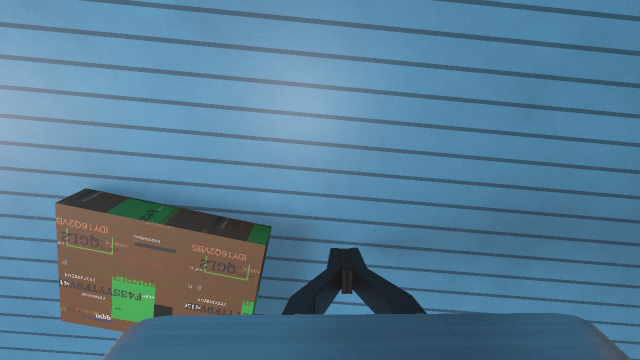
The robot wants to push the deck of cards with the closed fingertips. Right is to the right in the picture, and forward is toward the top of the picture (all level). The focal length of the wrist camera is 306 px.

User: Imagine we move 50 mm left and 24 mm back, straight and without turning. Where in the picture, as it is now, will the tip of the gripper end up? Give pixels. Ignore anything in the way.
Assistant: (239, 300)

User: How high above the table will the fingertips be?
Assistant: 11 mm

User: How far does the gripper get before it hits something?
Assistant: About 36 mm
